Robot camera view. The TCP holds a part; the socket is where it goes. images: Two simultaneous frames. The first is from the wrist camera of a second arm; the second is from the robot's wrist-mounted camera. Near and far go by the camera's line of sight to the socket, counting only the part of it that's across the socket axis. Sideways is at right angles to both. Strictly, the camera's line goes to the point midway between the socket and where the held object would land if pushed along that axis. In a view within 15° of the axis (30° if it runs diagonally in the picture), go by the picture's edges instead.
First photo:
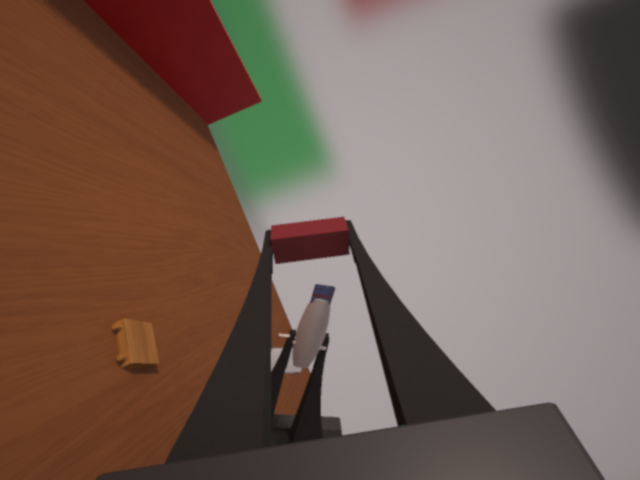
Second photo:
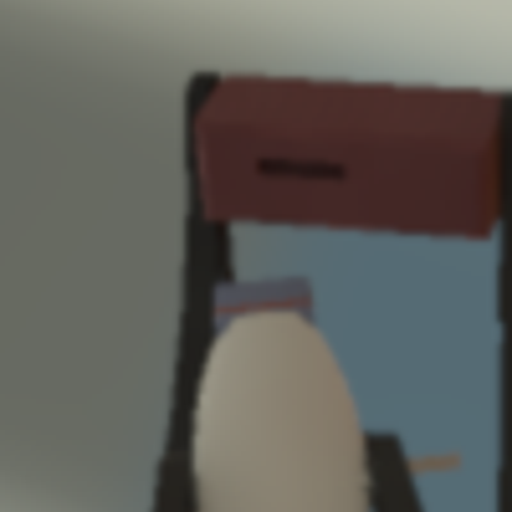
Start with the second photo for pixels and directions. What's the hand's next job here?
Swing the part's rear end 15° left and 10° farther from the camera, pivoting on its leading end. Shift the part 3 mm left and 5 mm closer to the camera. Then slide it straight in.
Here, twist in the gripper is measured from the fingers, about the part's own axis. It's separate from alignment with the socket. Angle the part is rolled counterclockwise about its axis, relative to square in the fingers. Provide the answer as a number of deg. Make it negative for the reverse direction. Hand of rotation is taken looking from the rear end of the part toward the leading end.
1
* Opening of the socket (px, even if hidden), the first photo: (321, 249)
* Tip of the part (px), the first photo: (325, 286)
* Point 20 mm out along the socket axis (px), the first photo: (324, 278)
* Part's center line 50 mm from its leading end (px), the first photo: (306, 346)
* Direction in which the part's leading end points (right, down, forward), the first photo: [0.24, -0.84, -0.49]
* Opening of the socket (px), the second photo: (300, 169)
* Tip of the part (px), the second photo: (262, 287)
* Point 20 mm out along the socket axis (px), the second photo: (259, 244)
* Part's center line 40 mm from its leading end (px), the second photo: (281, 470)
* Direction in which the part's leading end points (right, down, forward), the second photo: [-0.12, -0.60, 0.79]
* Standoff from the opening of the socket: 21 mm
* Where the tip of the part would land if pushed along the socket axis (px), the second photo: (304, 207)
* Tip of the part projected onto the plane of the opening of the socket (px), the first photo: (322, 255)
